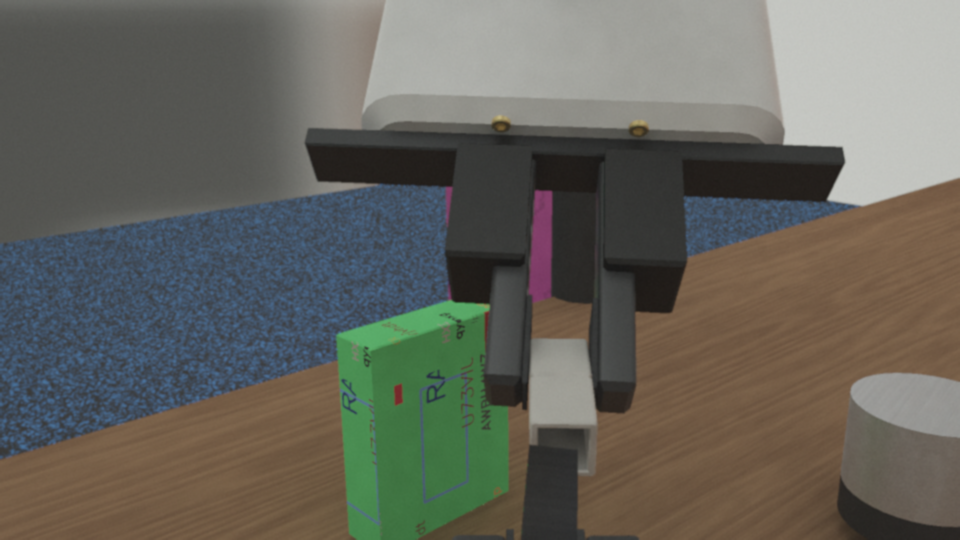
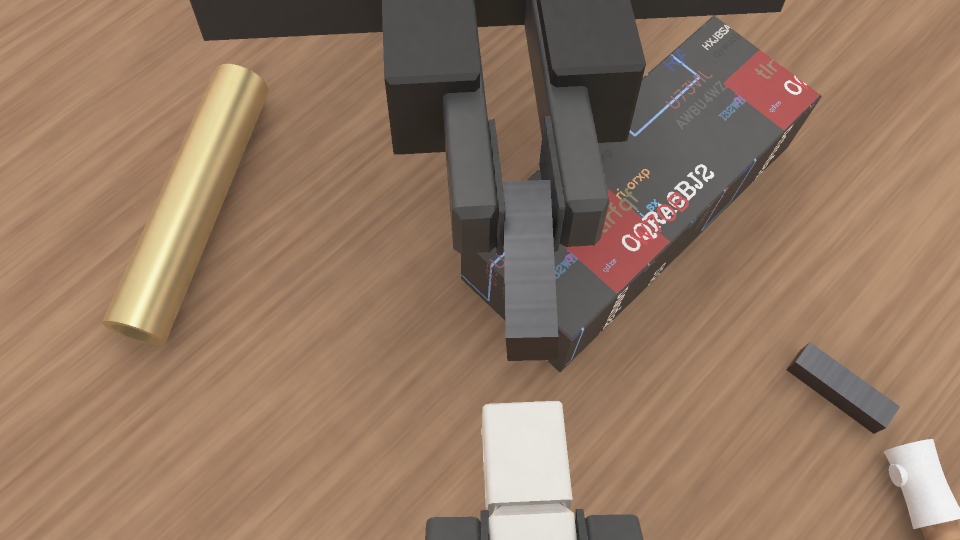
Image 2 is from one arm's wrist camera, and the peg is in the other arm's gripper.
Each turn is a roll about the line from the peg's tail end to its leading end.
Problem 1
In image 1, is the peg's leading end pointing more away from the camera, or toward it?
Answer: Away
